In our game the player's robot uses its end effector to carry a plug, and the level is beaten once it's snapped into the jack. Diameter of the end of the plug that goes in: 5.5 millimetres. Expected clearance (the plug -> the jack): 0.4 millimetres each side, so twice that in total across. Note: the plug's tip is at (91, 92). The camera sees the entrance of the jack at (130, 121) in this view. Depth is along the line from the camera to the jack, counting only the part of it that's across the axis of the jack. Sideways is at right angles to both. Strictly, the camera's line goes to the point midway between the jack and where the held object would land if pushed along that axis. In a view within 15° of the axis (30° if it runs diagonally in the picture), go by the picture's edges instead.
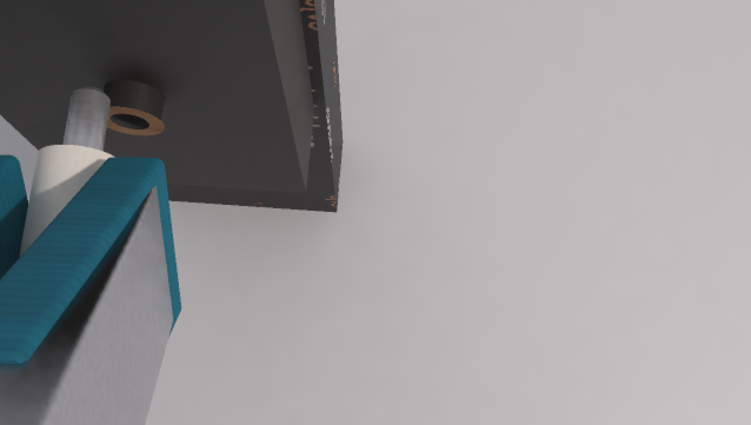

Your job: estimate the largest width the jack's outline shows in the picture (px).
40 px

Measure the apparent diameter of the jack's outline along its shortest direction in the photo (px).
14 px

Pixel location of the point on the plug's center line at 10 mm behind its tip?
(82, 155)

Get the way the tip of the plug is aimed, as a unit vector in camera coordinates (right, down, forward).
[0.03, -0.95, 0.31]

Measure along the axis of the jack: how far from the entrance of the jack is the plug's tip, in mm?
1.3 mm

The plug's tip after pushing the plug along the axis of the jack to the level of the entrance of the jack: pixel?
(93, 84)

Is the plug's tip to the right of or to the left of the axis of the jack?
left

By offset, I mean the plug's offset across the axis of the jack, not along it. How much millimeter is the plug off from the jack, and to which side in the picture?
6.3 mm to the left

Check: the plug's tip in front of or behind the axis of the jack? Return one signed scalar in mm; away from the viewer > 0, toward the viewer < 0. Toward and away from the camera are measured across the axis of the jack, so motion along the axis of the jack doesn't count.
-11.3

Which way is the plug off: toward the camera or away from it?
Toward the camera, 11.3 mm.

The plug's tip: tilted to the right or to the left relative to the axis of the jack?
left

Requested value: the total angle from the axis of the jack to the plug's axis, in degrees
3°
